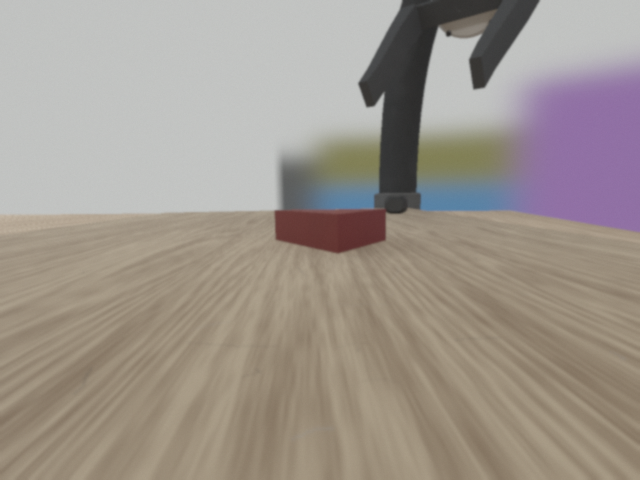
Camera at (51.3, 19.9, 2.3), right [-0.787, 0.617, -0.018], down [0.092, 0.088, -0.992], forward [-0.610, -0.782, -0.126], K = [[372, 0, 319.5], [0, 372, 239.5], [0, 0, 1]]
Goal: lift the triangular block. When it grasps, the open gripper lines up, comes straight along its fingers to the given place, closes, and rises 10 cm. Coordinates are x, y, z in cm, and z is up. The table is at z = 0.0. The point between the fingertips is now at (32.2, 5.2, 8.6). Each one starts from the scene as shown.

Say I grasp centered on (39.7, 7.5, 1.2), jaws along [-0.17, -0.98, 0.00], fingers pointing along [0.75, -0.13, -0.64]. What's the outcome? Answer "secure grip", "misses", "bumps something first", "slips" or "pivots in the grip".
slips

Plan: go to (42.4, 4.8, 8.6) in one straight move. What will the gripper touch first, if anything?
Nothing

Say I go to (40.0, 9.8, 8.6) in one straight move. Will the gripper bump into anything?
No.

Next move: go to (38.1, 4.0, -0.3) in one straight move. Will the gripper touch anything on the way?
Yes
